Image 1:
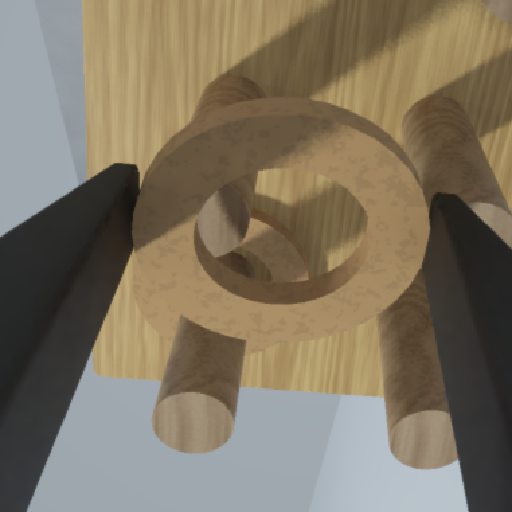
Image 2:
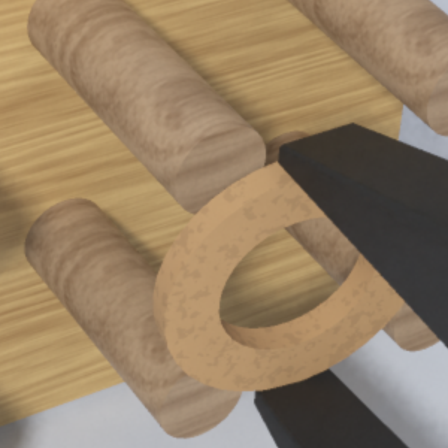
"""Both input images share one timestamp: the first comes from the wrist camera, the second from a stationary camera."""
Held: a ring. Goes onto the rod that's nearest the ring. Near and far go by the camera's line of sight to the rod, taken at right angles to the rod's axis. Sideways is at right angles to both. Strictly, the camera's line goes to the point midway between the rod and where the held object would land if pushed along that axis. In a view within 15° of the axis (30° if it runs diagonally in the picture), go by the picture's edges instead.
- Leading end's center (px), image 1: [283, 219]
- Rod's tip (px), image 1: [201, 218]
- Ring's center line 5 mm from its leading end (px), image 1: [283, 240]
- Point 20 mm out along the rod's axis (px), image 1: [181, 286]
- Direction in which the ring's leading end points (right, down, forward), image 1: [-0.06, -0.54, 0.84]
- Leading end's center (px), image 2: [285, 263]
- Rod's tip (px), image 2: [220, 171]
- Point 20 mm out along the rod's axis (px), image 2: [288, 241]
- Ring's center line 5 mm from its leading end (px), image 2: [298, 283]
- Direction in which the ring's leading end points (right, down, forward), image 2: [-0.42, -0.60, 0.68]
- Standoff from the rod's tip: 9.9 mm
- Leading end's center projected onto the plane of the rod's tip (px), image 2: [253, 229]
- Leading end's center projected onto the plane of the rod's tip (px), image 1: [286, 190]
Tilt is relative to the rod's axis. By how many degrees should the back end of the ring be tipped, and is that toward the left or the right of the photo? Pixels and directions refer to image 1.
4°, toward the left.
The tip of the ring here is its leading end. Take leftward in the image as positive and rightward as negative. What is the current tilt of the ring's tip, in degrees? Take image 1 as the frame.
4°
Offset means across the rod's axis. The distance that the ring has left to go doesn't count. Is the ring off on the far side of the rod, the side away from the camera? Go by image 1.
No
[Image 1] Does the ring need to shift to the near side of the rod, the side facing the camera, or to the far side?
far
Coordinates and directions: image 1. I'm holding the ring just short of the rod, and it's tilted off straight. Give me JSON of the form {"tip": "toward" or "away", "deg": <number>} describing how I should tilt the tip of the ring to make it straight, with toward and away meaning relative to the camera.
{"tip": "away", "deg": 7}
